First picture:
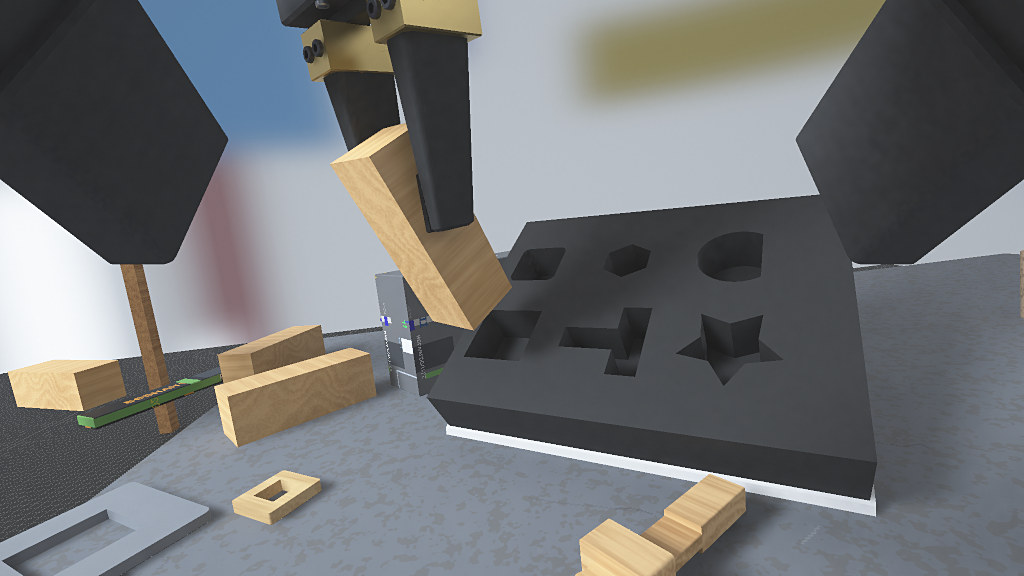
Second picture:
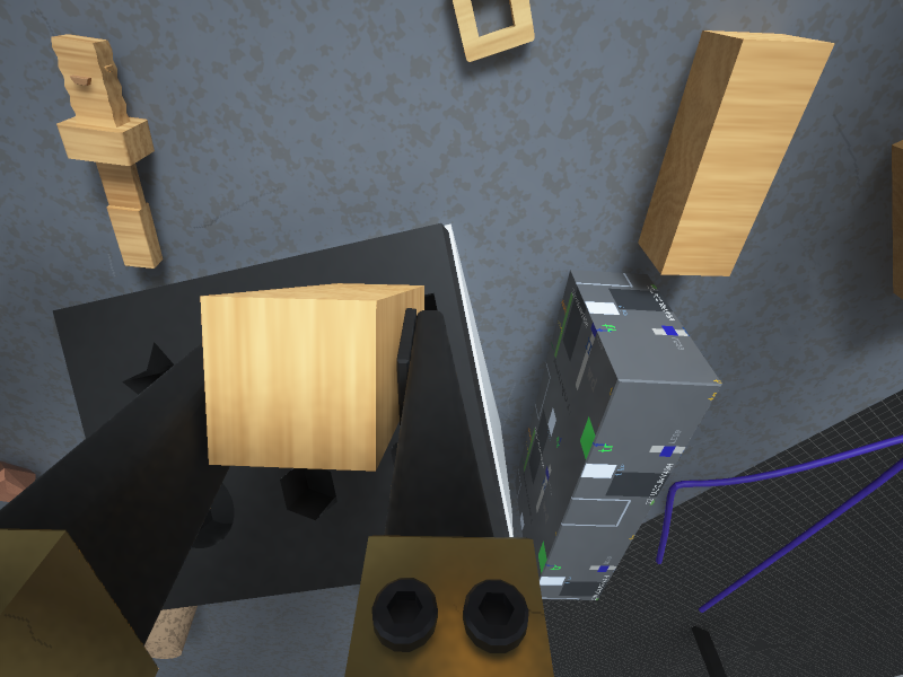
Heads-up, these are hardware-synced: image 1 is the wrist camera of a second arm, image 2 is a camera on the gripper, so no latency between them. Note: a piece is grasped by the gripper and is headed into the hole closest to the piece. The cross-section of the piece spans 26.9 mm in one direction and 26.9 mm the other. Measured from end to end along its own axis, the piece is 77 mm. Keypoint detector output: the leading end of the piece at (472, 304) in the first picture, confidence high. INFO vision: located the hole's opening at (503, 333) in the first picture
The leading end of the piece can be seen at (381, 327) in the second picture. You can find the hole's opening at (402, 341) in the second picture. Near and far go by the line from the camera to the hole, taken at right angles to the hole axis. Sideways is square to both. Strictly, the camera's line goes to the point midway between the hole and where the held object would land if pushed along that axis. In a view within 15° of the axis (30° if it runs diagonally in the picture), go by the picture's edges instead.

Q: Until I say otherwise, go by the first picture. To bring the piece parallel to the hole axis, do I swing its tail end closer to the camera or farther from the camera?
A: closer

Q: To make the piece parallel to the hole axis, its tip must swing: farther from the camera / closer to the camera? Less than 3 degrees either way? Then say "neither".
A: farther

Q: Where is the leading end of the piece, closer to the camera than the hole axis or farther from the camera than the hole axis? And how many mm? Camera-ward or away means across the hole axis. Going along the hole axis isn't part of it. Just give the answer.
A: 4.6 mm closer

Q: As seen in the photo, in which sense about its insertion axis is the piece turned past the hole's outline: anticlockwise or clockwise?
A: clockwise

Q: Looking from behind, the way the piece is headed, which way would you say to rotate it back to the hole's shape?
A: Counterclockwise.

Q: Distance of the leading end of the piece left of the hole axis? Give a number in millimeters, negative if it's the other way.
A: 5.5

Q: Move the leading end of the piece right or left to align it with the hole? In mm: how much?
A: 5.5 mm right
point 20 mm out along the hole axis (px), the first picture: (486, 304)
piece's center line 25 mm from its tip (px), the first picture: (445, 258)
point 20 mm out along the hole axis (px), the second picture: (389, 347)
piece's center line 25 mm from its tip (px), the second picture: (363, 338)
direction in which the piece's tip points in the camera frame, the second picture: [0.04, -0.14, 0.99]
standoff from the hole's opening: 27.3 mm
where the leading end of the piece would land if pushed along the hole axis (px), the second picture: (399, 322)
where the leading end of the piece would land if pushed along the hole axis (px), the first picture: (496, 345)

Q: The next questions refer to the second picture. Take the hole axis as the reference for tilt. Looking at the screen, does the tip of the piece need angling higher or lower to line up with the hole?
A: Lower

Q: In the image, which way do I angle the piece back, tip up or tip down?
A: Tip down

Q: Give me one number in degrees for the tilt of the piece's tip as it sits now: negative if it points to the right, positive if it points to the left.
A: +4°
